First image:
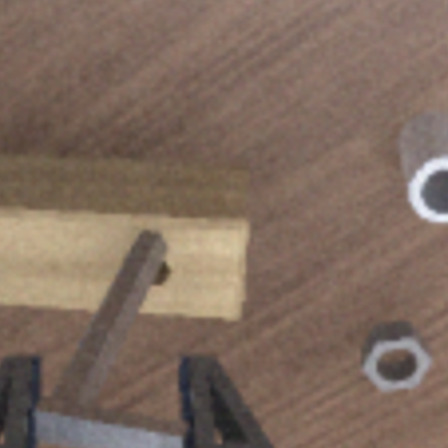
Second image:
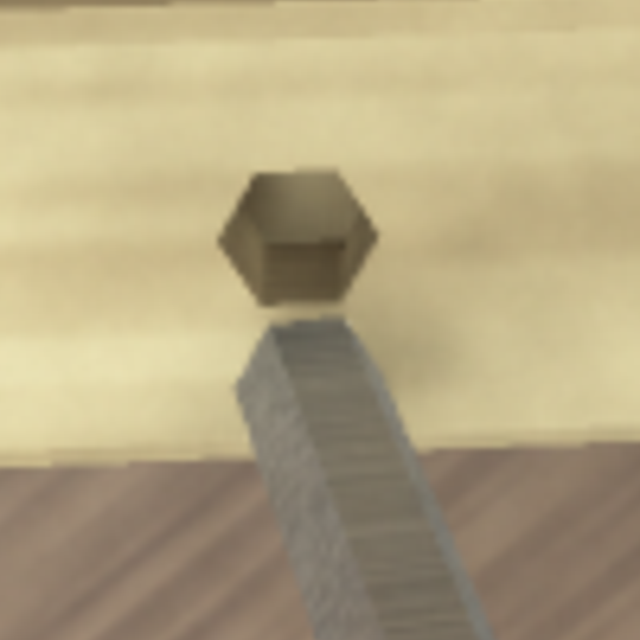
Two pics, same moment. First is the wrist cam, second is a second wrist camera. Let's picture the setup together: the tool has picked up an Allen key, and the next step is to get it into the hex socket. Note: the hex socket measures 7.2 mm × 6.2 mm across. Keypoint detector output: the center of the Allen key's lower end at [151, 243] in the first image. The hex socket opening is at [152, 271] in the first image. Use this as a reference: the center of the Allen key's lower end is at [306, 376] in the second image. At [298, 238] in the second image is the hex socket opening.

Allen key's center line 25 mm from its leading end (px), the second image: [402, 631]
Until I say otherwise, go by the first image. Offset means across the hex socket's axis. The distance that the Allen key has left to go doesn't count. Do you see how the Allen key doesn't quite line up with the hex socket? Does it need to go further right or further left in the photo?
It needs to go further right.
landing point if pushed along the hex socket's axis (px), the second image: [306, 371]
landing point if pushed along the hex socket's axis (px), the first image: [152, 241]
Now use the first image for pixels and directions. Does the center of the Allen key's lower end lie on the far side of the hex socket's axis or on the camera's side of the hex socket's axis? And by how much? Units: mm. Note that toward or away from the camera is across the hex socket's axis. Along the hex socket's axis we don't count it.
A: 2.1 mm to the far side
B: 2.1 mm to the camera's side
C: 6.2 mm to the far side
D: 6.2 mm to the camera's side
D
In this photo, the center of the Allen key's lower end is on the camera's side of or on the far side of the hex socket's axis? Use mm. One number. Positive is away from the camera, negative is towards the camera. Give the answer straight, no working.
-6.2
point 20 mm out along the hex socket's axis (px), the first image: [143, 335]
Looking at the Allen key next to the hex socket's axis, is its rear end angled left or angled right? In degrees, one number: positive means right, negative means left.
-10
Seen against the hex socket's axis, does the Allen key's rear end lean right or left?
left
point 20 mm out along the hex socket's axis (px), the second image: [282, 418]
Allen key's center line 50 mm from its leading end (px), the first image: [65, 413]
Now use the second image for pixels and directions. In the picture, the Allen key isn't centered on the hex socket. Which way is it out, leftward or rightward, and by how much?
Rightward, 0.8 mm
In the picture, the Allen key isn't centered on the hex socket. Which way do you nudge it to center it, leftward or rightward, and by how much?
Leftward, 0.8 mm
